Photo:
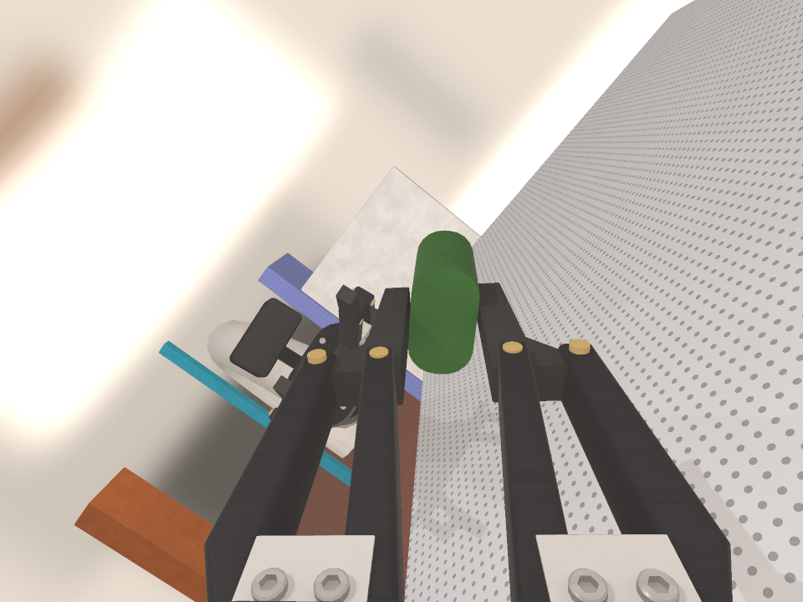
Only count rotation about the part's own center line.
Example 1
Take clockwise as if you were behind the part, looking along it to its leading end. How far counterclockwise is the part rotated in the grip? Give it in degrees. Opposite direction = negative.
-7
